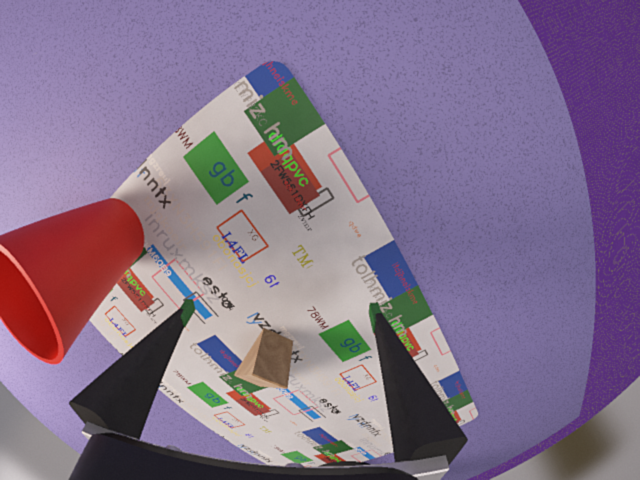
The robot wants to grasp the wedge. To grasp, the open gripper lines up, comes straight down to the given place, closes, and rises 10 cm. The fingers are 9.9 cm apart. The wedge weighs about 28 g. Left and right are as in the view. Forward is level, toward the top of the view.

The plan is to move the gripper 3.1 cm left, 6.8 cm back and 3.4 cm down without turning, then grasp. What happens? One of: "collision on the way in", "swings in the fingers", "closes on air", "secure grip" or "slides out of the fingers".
secure grip
